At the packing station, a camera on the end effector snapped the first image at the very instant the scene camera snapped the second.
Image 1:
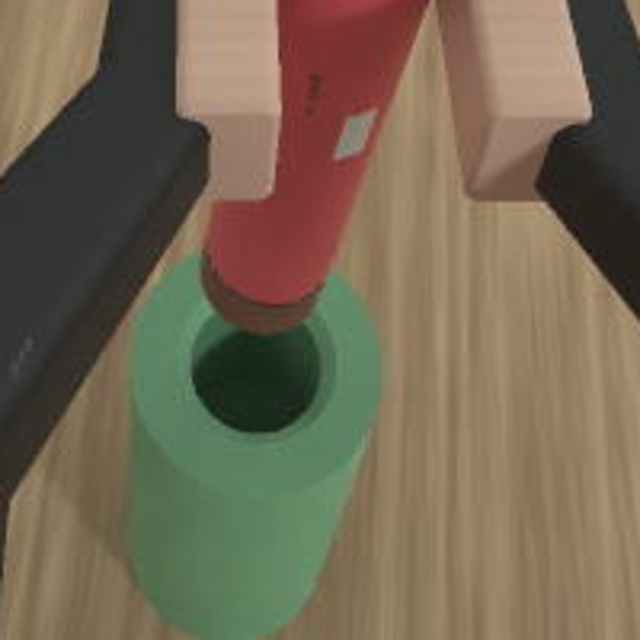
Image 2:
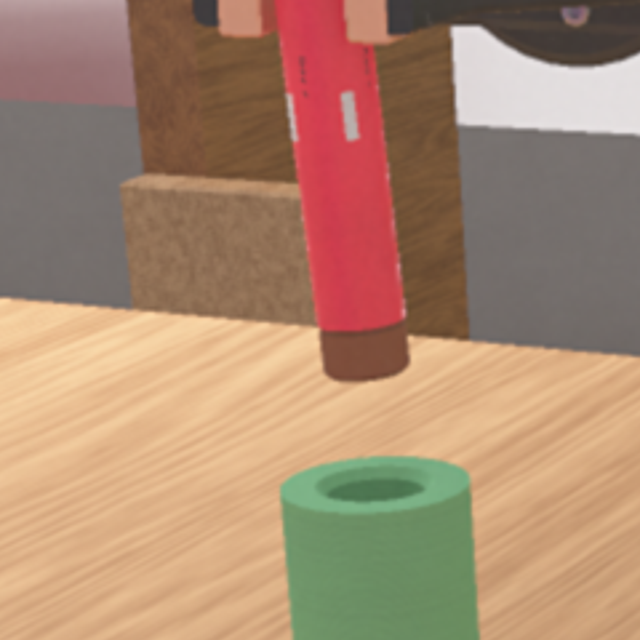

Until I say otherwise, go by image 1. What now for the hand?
Tilt the held marker's rear end 3.3 deg left, pivoting on its lower end. Shift the held marker 1 mm right and 1 mm toward the camera. Then slide it straight in.
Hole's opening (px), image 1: x=256, y=359
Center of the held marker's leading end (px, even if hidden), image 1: x=260, y=275
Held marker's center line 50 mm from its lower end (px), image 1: x=332, y=27
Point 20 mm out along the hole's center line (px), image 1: x=268, y=288
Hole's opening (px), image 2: x=375, y=483
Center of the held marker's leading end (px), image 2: x=367, y=373
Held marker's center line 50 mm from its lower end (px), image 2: x=329, y=65
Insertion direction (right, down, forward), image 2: [0.04, 0.92, 0.38]
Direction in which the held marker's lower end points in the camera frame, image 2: [0.09, 0.93, 0.36]
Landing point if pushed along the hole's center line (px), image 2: x=376, y=486
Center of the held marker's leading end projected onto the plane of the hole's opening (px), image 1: x=248, y=345
